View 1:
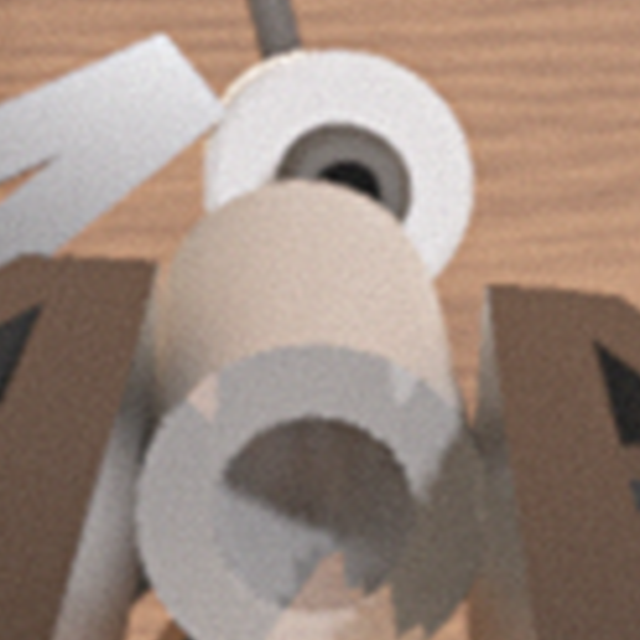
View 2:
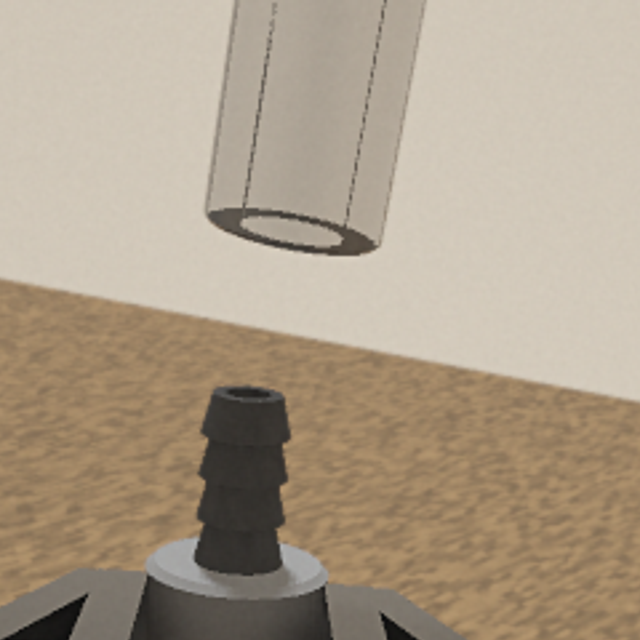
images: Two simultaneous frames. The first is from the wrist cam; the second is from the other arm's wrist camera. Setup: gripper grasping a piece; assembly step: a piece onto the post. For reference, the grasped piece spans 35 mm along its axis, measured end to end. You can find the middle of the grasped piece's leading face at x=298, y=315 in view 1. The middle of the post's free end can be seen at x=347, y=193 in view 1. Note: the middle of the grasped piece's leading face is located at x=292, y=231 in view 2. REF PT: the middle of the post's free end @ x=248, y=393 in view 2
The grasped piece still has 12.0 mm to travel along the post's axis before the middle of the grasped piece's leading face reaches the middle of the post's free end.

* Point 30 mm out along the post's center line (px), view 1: x=374, y=219
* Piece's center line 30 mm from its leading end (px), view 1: x=311, y=477
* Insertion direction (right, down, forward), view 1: [-0.12, -0.09, 0.99]
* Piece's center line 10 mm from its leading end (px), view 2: x=318, y=74
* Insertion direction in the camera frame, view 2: [-0.09, 0.94, 0.34]
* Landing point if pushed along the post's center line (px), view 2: x=279, y=412
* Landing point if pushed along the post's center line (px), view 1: x=292, y=297

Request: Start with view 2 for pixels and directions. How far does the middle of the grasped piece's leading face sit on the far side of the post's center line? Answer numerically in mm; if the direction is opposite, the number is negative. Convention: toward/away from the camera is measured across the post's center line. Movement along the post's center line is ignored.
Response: -5

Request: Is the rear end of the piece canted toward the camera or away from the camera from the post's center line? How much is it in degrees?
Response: Toward, 5°

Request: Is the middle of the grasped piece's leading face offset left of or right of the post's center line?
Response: Right

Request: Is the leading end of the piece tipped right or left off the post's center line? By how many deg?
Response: Left, 5°

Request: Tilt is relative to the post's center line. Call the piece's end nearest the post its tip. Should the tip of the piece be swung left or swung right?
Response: It should be swung right.

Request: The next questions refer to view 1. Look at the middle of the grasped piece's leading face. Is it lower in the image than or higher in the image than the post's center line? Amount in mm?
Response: Lower, 5 mm

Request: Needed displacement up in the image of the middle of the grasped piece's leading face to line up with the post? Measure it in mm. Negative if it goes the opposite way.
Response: 5
